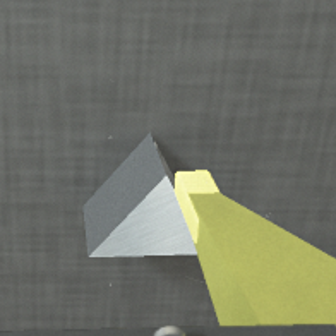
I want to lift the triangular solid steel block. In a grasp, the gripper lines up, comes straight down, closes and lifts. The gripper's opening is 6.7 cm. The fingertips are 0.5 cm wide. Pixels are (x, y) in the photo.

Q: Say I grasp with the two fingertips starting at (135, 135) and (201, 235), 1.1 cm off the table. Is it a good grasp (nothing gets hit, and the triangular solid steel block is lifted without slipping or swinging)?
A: Yes.
